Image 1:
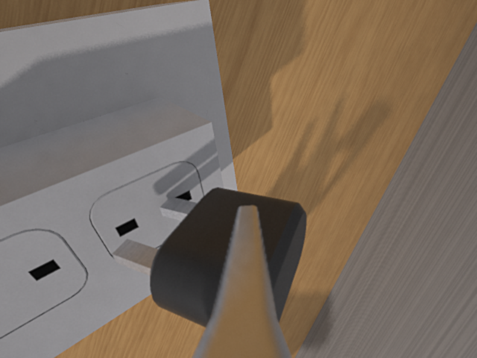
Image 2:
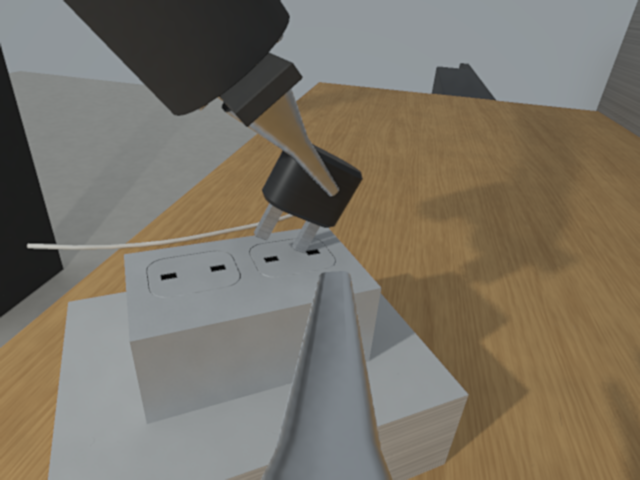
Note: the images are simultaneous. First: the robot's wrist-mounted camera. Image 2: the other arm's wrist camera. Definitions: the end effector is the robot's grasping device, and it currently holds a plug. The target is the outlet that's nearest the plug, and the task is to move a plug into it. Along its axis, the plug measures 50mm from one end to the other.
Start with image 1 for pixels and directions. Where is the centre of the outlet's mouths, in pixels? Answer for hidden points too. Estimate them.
(156, 212)
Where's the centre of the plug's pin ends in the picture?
(145, 226)
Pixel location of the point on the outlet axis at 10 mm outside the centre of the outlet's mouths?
(167, 226)
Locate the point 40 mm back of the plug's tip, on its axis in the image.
(256, 258)
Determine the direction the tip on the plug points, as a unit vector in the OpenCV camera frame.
[-0.90, -0.16, 0.40]
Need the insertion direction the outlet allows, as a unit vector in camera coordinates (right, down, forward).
[-0.60, -0.42, 0.69]
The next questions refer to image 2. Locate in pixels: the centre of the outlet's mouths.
(292, 255)
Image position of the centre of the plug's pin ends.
(279, 243)
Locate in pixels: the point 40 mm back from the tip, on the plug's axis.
(319, 172)
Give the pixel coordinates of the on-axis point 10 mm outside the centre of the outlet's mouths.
(293, 238)
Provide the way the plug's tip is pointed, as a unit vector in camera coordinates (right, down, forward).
[-0.49, 0.83, 0.26]
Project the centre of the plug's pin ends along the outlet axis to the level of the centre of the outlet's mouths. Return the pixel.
(279, 255)
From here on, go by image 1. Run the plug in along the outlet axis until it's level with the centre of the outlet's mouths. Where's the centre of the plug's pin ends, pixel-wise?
(138, 216)
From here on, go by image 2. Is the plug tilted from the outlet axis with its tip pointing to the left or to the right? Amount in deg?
left, 26°
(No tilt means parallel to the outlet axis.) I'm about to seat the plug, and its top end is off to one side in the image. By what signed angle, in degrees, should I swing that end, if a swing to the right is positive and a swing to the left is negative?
-26°
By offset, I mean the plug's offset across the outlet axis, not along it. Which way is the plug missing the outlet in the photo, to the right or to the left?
It's missing it to the left.
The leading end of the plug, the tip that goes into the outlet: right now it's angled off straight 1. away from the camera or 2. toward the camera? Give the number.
2
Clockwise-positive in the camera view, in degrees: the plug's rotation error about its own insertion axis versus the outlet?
2°
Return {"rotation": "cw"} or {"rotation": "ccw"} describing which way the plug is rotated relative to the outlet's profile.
{"rotation": "cw"}
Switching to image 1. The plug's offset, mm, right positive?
-5.7 mm
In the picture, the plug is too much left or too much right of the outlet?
Too much left
